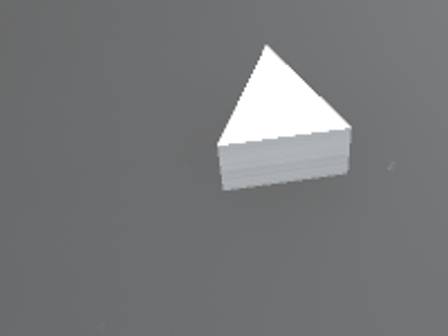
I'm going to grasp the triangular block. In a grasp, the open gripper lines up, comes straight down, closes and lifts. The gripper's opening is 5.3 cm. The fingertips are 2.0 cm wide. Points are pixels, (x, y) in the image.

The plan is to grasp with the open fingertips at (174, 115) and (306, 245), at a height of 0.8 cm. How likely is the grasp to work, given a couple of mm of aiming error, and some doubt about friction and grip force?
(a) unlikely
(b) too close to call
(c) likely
b
